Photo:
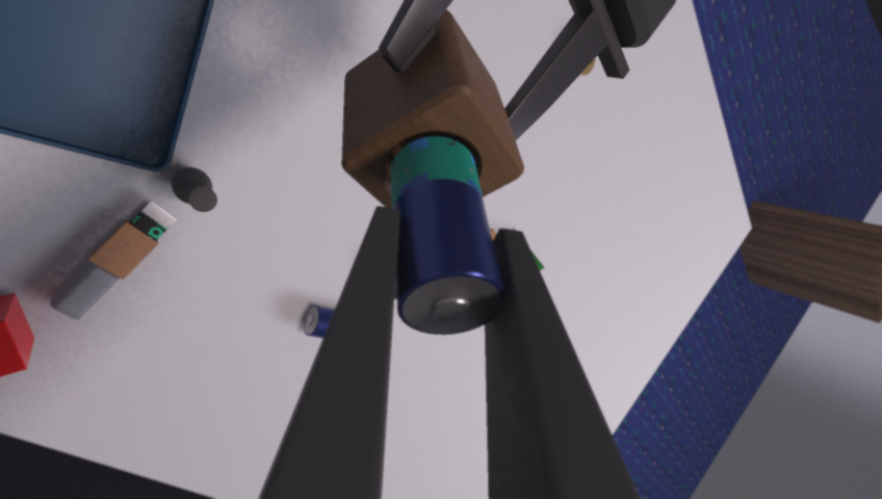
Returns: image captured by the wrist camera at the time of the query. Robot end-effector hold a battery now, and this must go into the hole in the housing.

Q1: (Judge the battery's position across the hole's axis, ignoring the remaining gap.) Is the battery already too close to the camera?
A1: Yes

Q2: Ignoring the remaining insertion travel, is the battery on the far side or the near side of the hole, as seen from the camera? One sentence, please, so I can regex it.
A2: It is on the near side.

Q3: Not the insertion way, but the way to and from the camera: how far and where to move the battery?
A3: 3 mm farther from the camera
